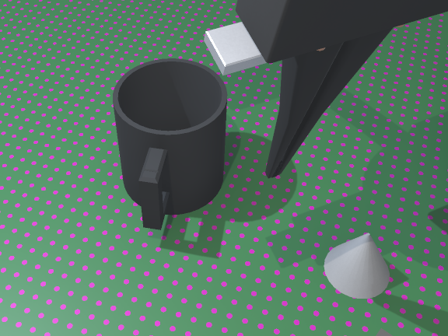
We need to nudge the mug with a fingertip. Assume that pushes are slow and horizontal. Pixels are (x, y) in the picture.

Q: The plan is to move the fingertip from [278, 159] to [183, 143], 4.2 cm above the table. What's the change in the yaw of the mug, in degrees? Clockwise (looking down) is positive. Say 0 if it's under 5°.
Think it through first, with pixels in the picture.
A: In the picture, it goes mostly left.
The center of mass is at [170, 148]. Projected to the push's height, it's at [169, 141].
The push's line passes through the center of mass.
Pushing left, through the center of mass, slides it with almost no turn.
Answer: 0
